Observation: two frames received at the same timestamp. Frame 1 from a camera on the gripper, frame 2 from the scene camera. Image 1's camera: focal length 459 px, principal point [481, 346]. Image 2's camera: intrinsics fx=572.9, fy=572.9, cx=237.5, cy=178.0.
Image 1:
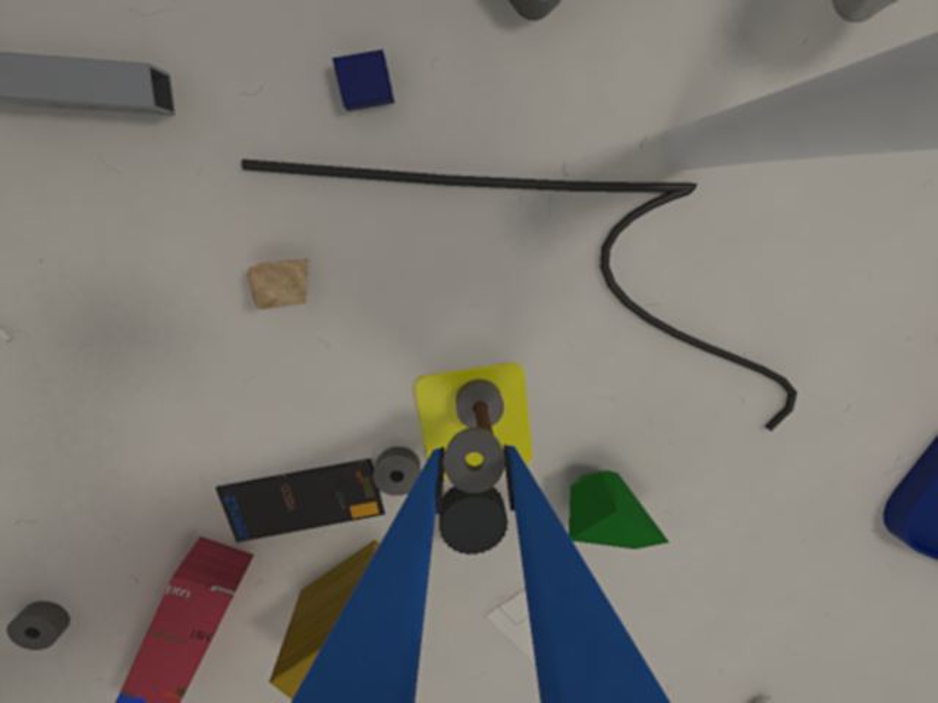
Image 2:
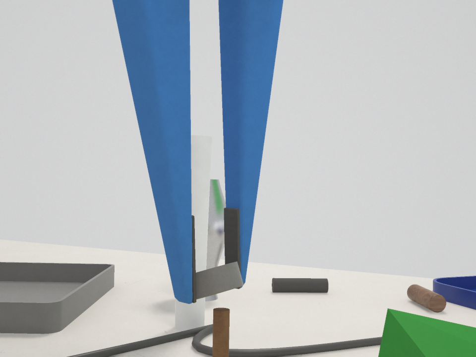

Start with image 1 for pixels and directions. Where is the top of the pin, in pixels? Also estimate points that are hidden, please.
[487, 442]
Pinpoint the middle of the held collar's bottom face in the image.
[474, 456]
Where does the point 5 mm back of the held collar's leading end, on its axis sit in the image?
[474, 459]
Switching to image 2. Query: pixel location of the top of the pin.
[221, 309]
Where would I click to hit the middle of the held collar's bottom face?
[214, 293]
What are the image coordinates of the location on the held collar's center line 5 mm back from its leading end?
[210, 280]
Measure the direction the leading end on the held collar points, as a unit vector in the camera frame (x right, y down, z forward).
[0.27, 0.95, -0.16]
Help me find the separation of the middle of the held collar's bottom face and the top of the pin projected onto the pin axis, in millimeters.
7 mm
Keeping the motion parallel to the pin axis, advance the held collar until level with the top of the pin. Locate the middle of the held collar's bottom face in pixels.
[213, 312]
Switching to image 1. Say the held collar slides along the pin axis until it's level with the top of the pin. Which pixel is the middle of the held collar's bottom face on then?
[473, 447]
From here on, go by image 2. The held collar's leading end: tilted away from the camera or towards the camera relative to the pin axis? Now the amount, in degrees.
towards, 10 degrees
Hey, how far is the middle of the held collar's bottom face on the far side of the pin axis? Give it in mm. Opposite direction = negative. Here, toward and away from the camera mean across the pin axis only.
-6
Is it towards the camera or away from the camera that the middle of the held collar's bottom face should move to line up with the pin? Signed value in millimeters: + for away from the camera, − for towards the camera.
6
